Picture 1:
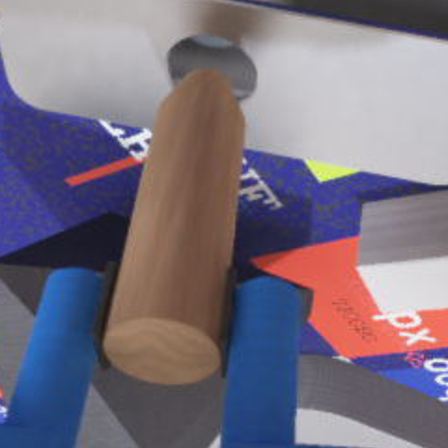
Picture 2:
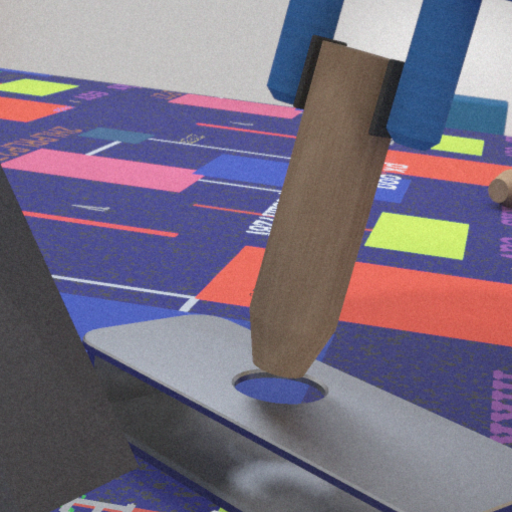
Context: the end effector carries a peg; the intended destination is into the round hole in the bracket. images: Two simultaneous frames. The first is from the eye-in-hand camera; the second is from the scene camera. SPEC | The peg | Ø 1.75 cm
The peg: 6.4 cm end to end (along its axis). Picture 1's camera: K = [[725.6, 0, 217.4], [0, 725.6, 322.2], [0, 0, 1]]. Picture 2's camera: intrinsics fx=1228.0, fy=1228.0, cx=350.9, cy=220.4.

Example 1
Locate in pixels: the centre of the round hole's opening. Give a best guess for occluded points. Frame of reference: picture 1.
[210, 74]
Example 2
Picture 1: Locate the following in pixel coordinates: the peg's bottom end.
[206, 91]
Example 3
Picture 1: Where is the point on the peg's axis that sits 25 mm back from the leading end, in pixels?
[191, 176]
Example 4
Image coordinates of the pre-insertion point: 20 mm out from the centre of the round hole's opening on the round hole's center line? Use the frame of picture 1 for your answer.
[190, 149]
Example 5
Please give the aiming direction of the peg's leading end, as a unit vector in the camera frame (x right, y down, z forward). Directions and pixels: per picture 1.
[0.09, -0.80, 0.59]
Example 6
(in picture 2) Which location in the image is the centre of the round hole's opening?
[280, 385]
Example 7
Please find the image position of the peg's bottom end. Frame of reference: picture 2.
[278, 367]
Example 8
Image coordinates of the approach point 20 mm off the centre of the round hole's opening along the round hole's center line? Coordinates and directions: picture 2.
[291, 288]
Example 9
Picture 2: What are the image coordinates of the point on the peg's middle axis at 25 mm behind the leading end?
[312, 247]
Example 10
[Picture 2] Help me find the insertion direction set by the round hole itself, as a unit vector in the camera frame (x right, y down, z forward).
[-0.12, 0.97, 0.21]
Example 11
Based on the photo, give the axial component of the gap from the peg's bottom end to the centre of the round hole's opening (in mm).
4
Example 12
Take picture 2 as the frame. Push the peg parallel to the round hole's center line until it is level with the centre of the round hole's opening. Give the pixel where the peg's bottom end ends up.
[276, 386]
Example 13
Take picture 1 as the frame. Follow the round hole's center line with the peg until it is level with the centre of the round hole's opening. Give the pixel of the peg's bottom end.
[210, 77]
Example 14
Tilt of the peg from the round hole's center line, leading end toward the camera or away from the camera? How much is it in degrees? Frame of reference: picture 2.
2° toward
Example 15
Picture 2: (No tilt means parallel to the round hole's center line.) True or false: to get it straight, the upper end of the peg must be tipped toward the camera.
True
